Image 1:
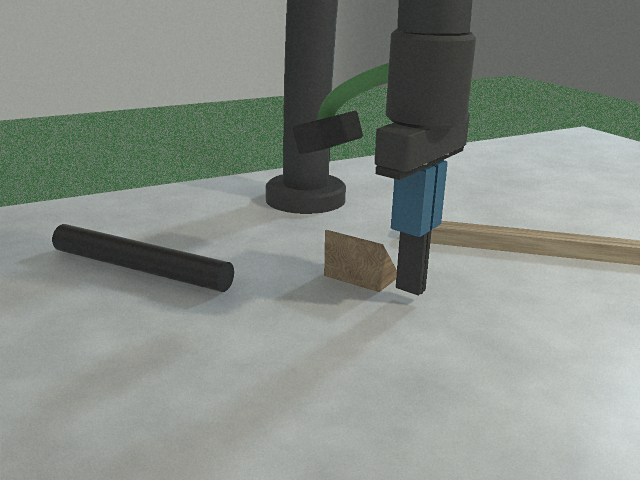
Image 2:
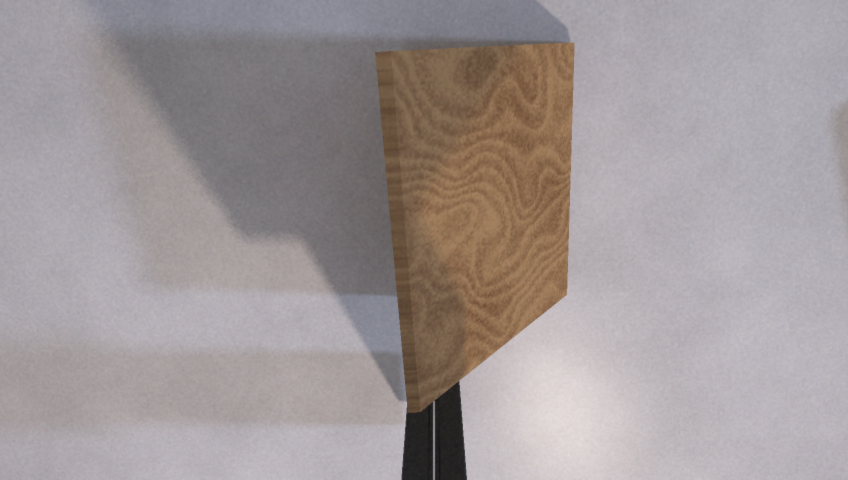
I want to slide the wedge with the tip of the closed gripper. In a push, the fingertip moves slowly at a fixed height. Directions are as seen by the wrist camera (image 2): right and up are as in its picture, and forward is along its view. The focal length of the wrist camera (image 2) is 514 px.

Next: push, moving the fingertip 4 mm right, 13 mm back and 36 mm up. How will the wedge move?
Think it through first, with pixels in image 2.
The push goes from (434, 412) to (454, 267).
In image 2, it goes mostly up.
The center of mass is at (468, 199). Projected to the push's height, it's at (466, 191).
The push's line passes through the center of mass.
Pushing up, through the center of mass, slides it with almost no turn.
Answer: It slides along with almost no turn.

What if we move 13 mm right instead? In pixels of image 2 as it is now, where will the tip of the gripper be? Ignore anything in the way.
(490, 412)

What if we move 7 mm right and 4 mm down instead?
(462, 427)
